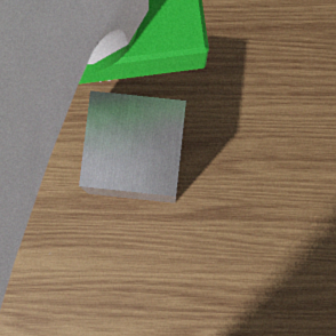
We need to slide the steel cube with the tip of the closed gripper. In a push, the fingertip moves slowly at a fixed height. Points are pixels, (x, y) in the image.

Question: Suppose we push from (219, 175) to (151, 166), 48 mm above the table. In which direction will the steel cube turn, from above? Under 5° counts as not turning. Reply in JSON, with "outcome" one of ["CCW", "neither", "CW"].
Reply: {"outcome": "CW"}
